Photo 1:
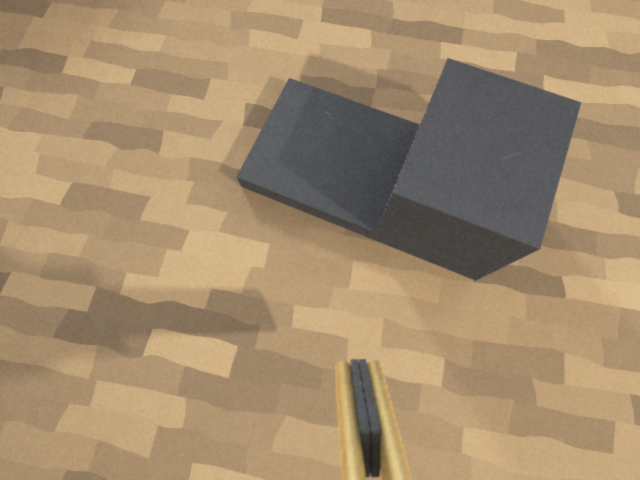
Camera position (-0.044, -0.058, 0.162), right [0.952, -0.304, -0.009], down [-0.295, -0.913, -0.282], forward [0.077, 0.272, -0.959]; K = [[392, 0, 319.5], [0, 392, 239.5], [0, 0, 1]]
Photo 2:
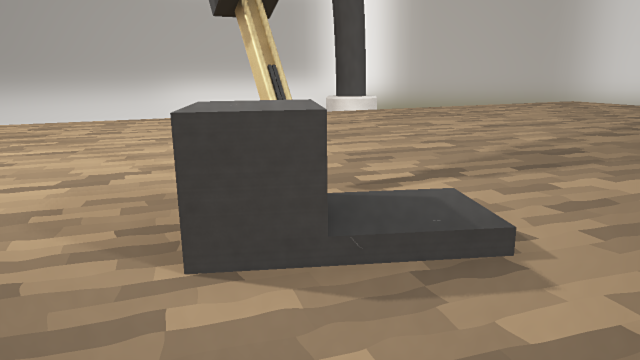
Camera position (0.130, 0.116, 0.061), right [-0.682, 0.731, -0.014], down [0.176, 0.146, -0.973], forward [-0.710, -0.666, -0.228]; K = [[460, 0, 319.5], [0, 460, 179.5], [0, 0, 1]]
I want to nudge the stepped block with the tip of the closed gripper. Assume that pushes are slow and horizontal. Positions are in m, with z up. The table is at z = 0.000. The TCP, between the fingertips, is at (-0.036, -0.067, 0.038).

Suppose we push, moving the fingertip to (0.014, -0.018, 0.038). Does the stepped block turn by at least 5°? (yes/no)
yes

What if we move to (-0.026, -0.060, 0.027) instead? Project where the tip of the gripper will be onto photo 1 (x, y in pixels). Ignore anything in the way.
(377, 343)
